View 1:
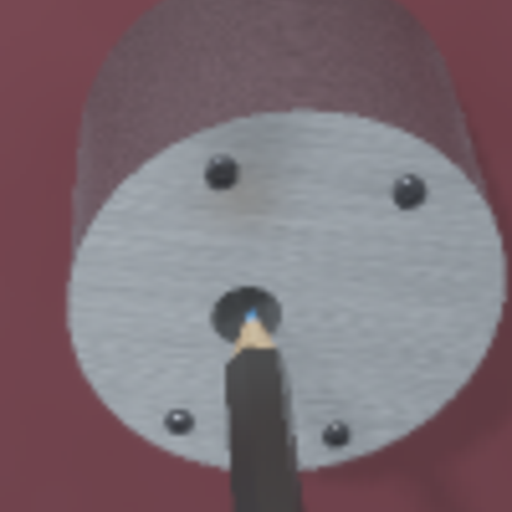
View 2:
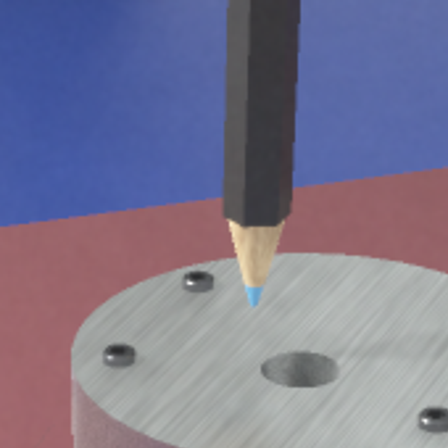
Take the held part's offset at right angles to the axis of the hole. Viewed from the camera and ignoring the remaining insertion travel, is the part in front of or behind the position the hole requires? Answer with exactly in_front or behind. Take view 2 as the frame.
behind
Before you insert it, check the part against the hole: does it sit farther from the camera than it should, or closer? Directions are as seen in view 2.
Farther
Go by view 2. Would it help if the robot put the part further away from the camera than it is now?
No
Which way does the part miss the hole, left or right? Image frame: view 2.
left
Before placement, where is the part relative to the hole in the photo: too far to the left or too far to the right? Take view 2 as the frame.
It's too far to the left.
